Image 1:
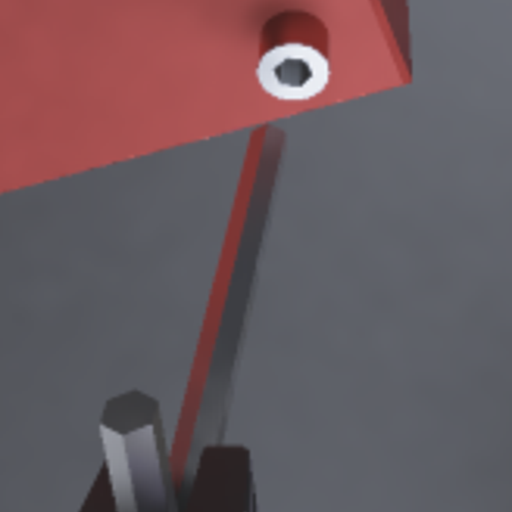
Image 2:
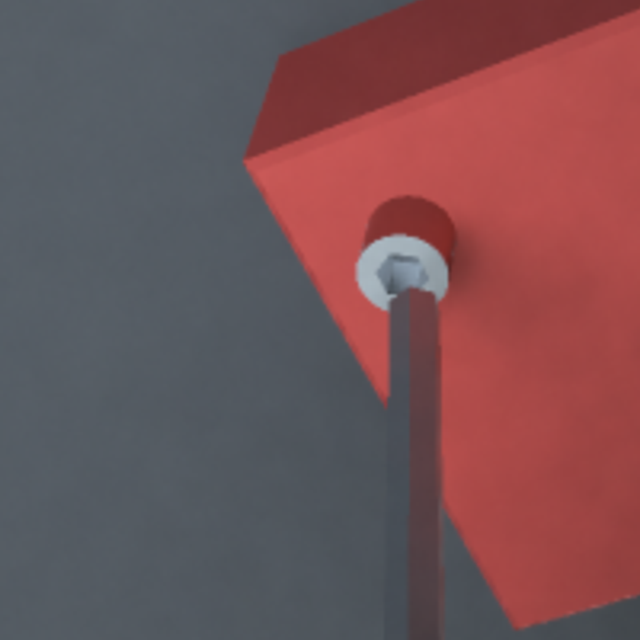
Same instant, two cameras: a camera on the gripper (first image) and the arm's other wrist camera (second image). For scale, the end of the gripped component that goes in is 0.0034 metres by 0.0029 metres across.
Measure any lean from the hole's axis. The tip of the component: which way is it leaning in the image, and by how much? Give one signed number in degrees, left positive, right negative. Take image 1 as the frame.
-6°

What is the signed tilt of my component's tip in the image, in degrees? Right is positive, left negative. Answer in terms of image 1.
6°

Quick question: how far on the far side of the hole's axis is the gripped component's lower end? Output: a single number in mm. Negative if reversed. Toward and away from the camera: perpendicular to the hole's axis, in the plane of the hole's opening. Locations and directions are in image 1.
1.9

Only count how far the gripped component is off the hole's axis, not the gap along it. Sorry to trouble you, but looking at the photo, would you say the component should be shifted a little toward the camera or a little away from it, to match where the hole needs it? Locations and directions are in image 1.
toward

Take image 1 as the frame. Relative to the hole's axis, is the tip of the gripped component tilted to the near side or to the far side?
far side

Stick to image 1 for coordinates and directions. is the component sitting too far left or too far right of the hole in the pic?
too far left
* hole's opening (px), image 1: [293, 72]
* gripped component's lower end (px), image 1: [270, 137]
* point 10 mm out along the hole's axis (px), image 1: [290, 148]
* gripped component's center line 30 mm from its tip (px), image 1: [205, 409]
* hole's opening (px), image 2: [402, 275]
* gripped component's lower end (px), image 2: [415, 305]
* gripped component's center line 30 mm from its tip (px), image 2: [414, 632]
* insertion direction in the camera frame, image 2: [0.11, -0.62, 0.78]
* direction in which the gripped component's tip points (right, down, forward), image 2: [0.00, -0.65, 0.76]
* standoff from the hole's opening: 6.5 mm
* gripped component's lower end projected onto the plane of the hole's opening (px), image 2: [426, 251]
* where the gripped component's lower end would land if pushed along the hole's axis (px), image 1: [272, 88]
